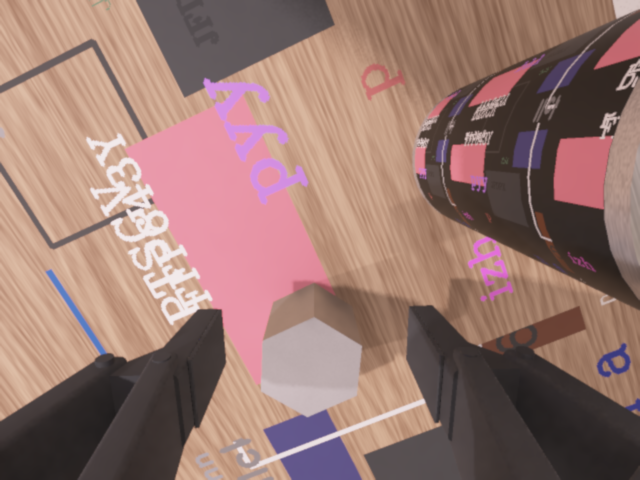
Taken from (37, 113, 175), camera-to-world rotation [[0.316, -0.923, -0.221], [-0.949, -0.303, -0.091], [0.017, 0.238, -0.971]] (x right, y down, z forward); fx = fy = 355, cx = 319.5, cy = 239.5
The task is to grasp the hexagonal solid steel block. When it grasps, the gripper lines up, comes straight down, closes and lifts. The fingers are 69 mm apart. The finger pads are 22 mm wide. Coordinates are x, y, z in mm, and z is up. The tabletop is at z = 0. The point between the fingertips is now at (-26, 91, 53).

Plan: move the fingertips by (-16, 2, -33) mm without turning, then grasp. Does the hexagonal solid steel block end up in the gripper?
Yes.
